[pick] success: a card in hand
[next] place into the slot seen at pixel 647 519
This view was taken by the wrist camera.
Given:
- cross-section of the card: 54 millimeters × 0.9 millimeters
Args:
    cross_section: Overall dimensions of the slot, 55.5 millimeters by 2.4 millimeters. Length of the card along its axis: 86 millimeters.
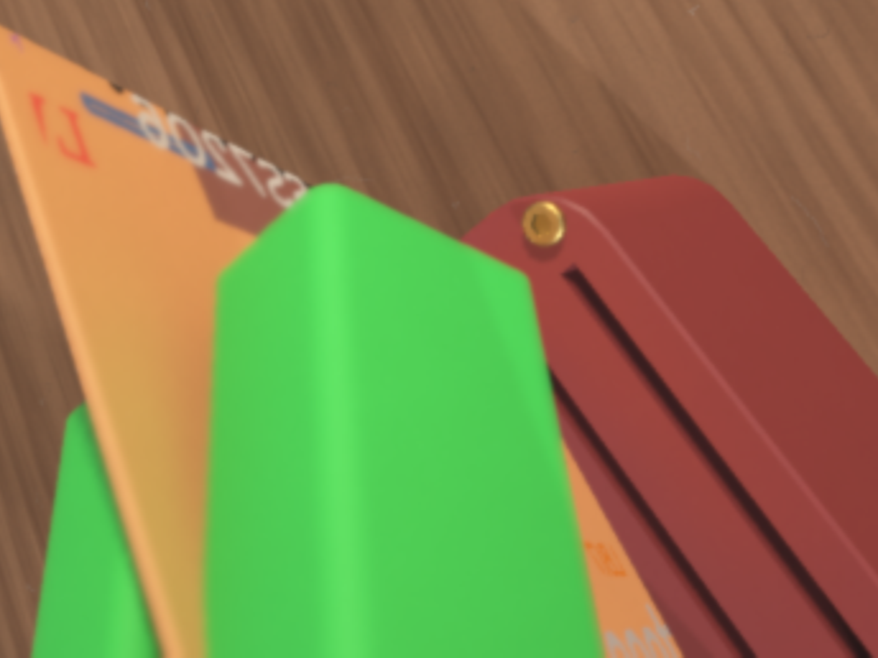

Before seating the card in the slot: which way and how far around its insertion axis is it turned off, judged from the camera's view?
clockwise 2.0°
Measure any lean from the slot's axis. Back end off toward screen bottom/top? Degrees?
Toward screen top, 17.6°
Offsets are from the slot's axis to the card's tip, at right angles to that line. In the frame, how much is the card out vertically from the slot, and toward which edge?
7 mm, toward the top edge
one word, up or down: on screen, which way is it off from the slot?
up
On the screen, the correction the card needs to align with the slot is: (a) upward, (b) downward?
(b) downward
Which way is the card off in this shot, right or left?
It's off to the left.
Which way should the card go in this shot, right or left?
It should go right.
